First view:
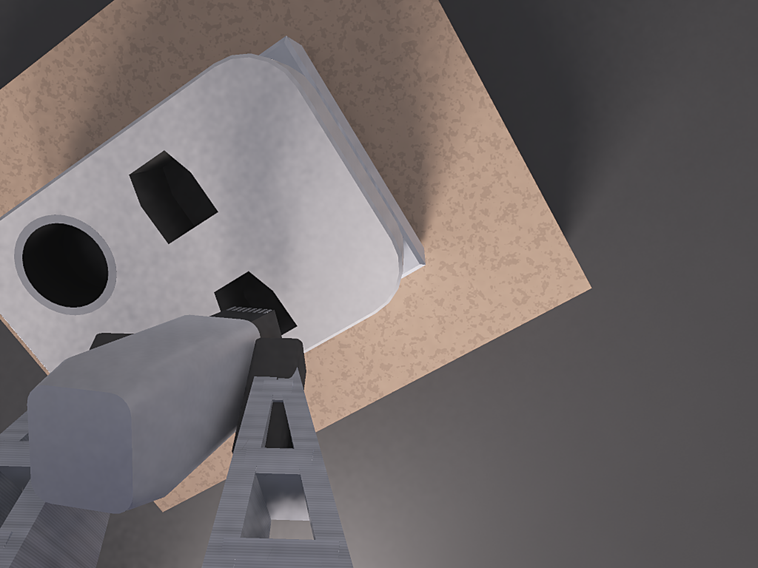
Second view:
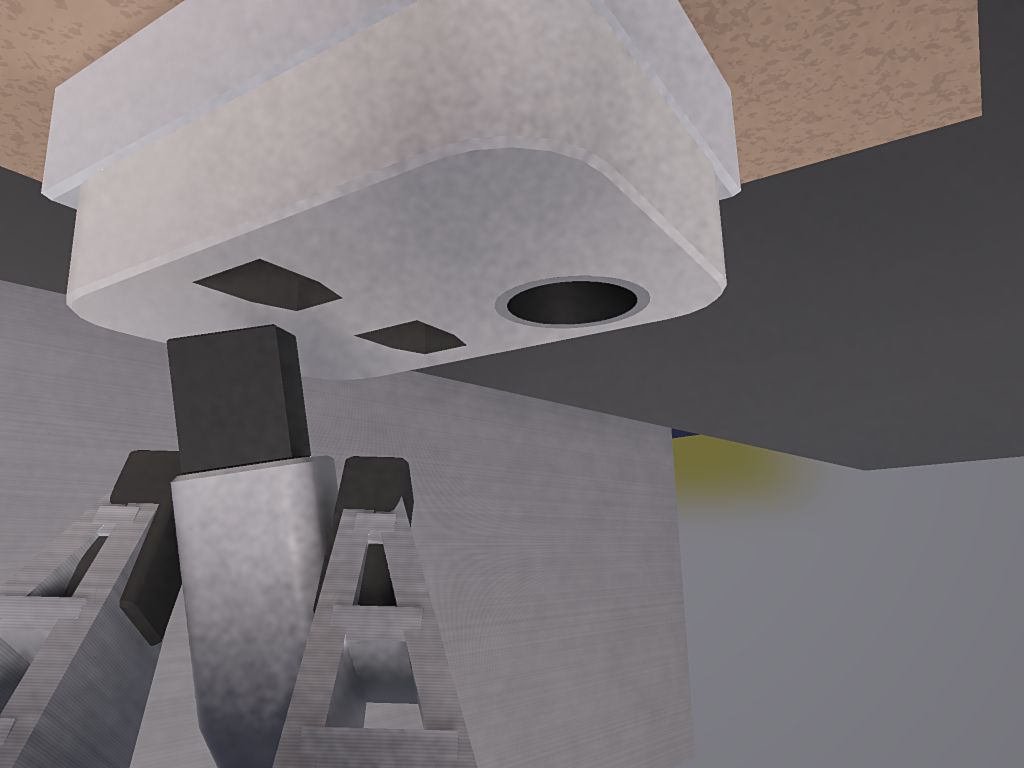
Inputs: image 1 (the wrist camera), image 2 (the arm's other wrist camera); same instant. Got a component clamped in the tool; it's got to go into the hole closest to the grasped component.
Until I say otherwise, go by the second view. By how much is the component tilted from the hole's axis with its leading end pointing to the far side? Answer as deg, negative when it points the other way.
-6
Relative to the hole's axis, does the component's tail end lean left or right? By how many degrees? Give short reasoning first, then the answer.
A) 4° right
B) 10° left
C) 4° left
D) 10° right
Leading end at (242, 339)
30 mm back along its center line: (273, 589)
If it were straight, that would be at (226, 597)
The difference has a component of 47.0 px right
At about 9.21 px/mm, that's 47.0 / 9.21 = 5.1 mm
Its tail end leans asin(5.1 / 30) = 10° that way, so its leading end points left
Answer: D
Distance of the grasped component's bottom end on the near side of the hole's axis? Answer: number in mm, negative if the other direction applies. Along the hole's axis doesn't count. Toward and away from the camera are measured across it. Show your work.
The second view: leading end at (242, 339), hole at (275, 288)
The first view: leading end at (253, 343), hole at (252, 311)
Let g be the gap along the axis, d the offset away from the second view's camera, and s the offset to the right in the second view
s ≈ -3.5 mm
In the second view it looks 6.5 mm out along the axis: 0.94 g + 0.34 d + 0.01 s = 6.5
In the first view it looks 4.8 mm out along the axis: 0.43 g - 0.85 d + 0.29 s = 4.8
Solving: g = 8.0 mm, d = -2.8 mm
Answer: +2.8
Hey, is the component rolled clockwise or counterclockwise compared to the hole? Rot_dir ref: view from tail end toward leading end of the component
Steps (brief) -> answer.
Across its leading end, its midline runs from (192, 347) to (292, 332)
Matched to the hole, that would run from (211, 349) to (276, 329)
So it's rolled about 33° clockwise
Answer: clockwise
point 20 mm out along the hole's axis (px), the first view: (220, 351)
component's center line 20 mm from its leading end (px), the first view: (204, 374)
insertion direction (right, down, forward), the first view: [0.06, -0.30, 0.95]
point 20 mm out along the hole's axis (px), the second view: (266, 443)
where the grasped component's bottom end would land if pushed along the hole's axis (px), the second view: (246, 278)
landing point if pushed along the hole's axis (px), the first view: (264, 328)
